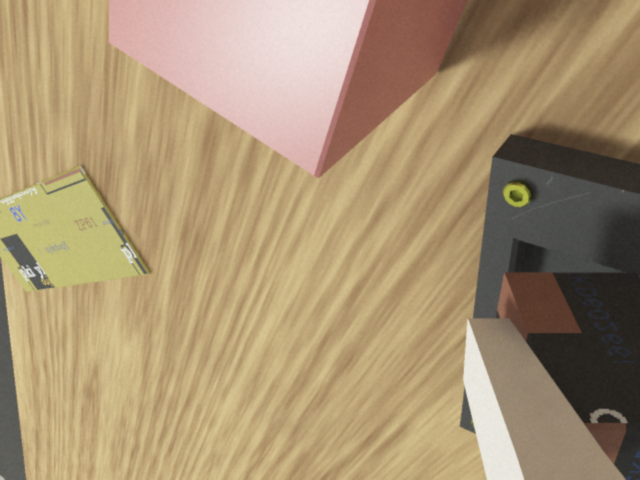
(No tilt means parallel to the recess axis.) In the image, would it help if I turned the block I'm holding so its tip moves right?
Yes
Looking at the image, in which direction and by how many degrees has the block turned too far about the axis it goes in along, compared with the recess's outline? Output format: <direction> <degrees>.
clockwise 1.8
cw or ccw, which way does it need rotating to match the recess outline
ccw
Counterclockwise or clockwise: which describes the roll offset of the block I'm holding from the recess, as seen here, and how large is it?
Clockwise, 1.8°.
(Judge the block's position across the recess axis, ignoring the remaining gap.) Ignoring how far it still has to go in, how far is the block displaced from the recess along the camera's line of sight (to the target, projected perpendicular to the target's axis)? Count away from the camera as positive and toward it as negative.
-5.8 mm
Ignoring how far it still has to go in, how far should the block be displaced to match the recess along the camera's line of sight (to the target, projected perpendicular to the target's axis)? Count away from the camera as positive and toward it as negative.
+5.8 mm
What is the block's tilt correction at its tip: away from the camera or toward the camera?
The tip needs 11.3° toward the camera.
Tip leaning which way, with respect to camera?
Away from the camera.
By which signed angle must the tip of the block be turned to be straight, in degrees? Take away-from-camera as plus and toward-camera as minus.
-11.3°
